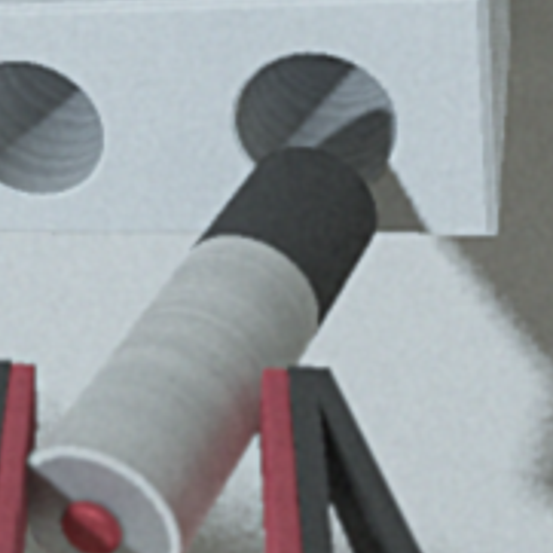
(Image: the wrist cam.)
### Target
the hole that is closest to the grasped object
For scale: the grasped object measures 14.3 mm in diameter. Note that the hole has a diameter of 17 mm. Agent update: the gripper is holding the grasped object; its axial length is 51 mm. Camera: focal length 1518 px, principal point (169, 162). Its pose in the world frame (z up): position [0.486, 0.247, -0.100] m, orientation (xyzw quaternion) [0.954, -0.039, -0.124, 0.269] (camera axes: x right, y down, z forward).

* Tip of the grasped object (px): (312, 205)
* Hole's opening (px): (315, 127)
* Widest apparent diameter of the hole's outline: 164 px
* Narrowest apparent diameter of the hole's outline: 139 px
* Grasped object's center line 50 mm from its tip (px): (94, 523)
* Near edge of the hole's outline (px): (333, 57)
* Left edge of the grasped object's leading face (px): (248, 180)
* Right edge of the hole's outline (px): (395, 147)
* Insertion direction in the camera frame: [0.22, -0.52, 0.82]
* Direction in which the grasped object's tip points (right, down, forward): [0.41, -0.47, 0.78]
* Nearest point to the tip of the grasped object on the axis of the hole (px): (308, 151)
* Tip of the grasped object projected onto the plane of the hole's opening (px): (318, 180)
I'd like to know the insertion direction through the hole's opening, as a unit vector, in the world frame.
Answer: [0.00, 0.00, -1.00]
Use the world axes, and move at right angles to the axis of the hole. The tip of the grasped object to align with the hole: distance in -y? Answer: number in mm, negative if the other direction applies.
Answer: -6.5
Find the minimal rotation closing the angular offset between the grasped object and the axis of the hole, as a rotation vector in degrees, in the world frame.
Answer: [3, 11, 0]
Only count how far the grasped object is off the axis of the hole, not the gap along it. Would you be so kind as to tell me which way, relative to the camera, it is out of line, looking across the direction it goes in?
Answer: Away from the camera
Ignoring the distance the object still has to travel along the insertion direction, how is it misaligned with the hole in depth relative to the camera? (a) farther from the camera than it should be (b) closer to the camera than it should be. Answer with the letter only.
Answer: a
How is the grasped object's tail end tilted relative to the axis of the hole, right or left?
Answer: Left
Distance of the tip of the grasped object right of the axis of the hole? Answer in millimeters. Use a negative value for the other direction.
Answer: 1.7
